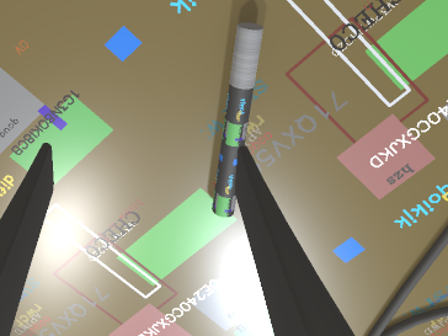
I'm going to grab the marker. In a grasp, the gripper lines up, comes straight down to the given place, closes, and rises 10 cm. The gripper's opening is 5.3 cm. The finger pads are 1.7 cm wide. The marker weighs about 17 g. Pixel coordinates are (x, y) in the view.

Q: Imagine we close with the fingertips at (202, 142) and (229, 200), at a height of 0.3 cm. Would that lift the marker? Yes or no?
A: No
